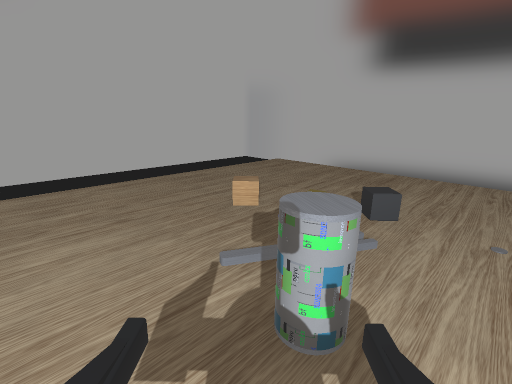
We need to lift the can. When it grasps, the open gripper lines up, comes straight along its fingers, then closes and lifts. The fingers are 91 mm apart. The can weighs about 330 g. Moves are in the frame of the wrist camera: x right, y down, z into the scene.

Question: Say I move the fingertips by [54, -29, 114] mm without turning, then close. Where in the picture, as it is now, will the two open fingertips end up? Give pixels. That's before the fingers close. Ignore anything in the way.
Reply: [265, 227] and [375, 230]

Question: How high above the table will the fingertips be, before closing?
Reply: 100 mm

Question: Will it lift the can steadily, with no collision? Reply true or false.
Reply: true

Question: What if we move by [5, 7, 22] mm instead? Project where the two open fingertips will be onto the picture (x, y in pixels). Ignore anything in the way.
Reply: [174, 322] and [356, 327]

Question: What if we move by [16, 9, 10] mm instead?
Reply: [190, 338] and [388, 343]

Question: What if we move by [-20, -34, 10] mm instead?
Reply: [113, 245] and [311, 249]

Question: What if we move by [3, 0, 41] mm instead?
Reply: [180, 294] and [340, 298]

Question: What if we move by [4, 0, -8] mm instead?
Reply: [149, 340] and [379, 345]

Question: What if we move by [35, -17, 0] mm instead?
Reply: [229, 289] and [444, 294]

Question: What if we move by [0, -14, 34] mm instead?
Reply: [171, 274] and [339, 278]

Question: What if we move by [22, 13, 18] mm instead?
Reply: [207, 338] and [394, 342]
